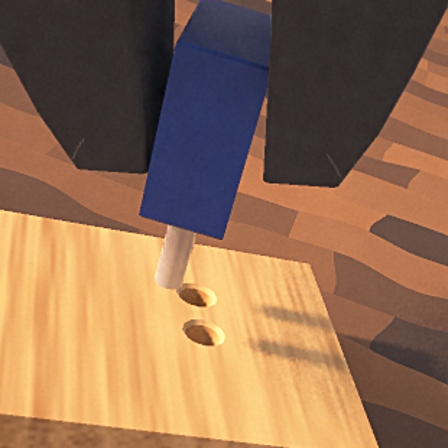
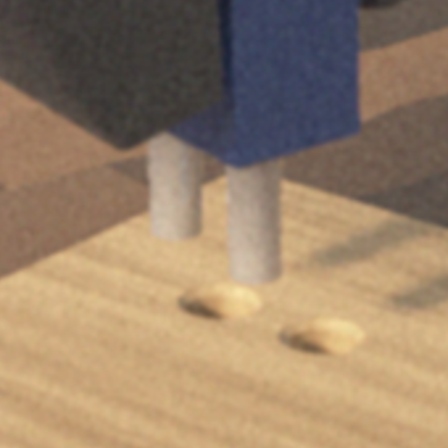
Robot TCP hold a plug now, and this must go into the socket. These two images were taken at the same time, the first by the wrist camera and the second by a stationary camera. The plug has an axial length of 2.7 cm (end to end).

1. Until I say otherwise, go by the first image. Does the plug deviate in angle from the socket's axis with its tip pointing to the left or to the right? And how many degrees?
Right, 1°
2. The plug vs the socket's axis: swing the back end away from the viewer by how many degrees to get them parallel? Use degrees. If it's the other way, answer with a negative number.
0
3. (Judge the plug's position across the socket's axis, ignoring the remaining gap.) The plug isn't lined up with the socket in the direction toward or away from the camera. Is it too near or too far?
Too near
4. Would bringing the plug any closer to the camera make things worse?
Yes
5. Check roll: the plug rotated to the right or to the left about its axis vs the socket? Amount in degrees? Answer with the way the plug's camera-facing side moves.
Left, 15°
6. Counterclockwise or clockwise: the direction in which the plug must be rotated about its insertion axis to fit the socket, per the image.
counterclockwise
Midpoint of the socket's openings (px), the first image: (200, 313)
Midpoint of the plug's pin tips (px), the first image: (174, 264)
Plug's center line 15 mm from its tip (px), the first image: (205, 144)
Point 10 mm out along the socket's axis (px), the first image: (222, 243)
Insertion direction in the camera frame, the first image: [-0.25, 0.72, 0.65]
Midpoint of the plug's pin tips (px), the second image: (216, 251)
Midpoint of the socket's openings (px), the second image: (269, 319)
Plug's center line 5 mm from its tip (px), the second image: (214, 174)
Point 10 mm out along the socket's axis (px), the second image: (267, 167)
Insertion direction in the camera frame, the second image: [0.04, 0.97, 0.25]
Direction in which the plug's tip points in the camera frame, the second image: [0.05, 0.96, 0.26]
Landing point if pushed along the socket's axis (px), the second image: (217, 343)
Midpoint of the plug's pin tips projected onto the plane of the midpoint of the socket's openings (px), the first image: (162, 306)
